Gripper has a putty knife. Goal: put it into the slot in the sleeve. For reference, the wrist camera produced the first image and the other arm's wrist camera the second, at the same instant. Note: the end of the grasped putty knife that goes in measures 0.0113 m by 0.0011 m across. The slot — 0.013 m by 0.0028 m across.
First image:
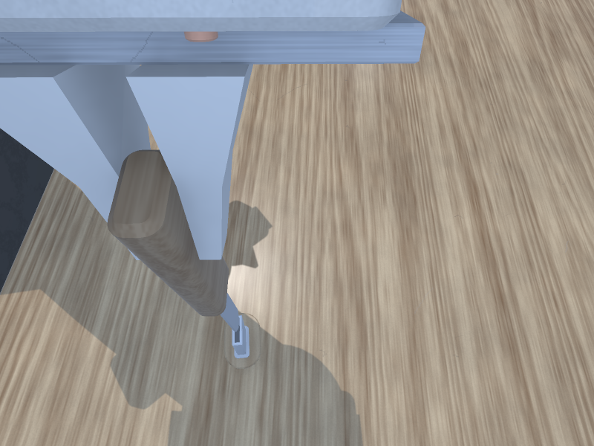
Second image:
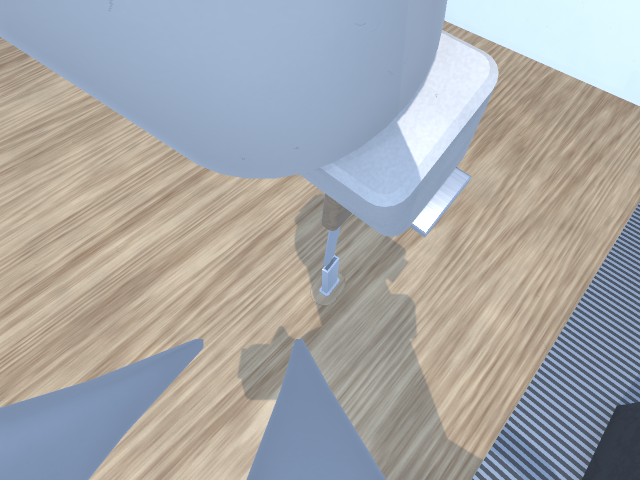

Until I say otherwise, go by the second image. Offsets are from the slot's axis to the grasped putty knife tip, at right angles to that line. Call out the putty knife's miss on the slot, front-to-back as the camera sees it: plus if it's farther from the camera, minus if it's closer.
-2.0 mm
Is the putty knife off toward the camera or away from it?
toward
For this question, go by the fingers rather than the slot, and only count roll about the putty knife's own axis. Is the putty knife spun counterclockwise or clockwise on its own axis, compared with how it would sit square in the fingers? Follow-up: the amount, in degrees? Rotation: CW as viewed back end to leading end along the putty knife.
0.0°
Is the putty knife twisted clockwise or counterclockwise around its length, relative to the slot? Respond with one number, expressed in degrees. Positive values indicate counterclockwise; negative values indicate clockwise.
-4.8
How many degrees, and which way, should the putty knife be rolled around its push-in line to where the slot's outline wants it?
4.8° counterclockwise.
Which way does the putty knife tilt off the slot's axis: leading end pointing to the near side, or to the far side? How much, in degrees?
2.2° to the far side
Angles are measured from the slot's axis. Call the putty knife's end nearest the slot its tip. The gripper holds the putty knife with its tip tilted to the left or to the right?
The tip is tilted to the left.
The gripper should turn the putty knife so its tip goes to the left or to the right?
So the tip goes to the right.
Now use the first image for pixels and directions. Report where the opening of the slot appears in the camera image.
(237, 329)
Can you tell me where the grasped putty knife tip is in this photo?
(238, 323)
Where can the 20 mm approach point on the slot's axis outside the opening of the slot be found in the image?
(234, 322)
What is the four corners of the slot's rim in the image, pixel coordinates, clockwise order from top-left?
(234, 318), (239, 317), (239, 342), (234, 342)
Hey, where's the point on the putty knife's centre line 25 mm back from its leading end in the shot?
(231, 313)
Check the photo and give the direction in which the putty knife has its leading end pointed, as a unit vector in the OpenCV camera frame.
[0.00, 0.45, 0.89]
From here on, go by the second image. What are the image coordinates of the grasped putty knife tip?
(327, 264)
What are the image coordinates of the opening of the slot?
(330, 263)
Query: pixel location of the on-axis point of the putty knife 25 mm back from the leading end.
(330, 249)
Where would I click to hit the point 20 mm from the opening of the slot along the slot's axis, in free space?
(331, 250)
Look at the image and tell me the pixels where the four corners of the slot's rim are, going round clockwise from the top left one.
(334, 256), (337, 258), (327, 270), (324, 268)
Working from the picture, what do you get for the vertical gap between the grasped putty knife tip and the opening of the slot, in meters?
0.0019
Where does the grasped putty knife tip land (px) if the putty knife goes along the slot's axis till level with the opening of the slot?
(327, 265)
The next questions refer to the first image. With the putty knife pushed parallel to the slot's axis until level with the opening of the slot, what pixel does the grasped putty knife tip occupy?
(238, 324)
